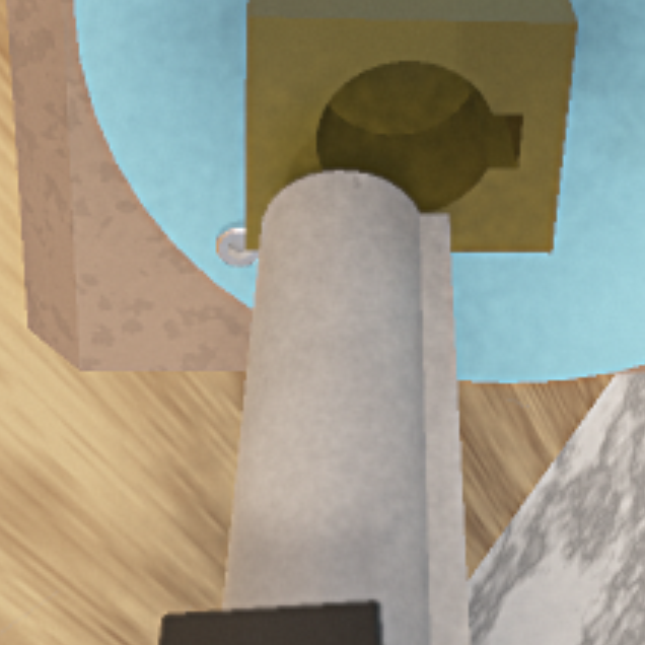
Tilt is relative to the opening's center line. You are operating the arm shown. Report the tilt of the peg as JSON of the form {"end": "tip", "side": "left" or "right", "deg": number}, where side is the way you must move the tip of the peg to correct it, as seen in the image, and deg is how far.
{"end": "tip", "side": "left", "deg": 3.4}
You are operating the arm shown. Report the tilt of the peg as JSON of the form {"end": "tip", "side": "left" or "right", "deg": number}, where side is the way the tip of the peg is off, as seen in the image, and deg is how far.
{"end": "tip", "side": "right", "deg": 3.4}
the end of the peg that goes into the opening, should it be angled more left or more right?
left
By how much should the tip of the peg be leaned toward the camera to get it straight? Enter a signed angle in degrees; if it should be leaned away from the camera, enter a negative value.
-7.6°
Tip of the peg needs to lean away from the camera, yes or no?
Yes
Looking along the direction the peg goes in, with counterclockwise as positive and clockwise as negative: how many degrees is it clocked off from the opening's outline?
5.3°
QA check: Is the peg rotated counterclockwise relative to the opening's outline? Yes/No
Yes
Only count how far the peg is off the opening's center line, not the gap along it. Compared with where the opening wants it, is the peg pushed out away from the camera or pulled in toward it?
Pushed out
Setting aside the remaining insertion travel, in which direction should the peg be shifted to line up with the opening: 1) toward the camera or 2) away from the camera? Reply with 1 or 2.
1
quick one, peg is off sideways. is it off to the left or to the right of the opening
to the left
